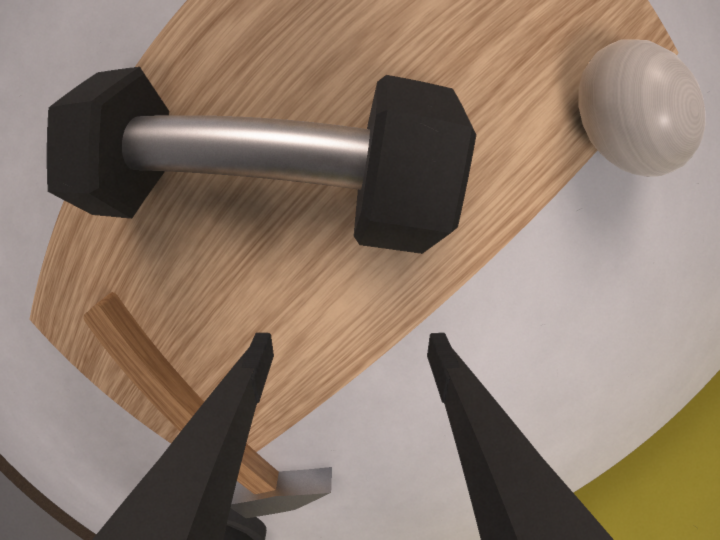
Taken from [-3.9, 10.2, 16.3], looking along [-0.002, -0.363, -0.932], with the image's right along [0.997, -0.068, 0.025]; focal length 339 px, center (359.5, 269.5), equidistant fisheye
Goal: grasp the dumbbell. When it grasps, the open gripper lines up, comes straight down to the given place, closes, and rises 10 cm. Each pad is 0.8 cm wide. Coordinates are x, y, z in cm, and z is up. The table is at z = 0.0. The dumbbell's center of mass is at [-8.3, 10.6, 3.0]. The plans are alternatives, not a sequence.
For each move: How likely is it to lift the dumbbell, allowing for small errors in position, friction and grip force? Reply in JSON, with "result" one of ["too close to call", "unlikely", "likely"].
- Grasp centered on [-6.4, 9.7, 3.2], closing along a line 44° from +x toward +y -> {"result": "unlikely"}
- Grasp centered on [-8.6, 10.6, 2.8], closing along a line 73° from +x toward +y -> {"result": "too close to call"}
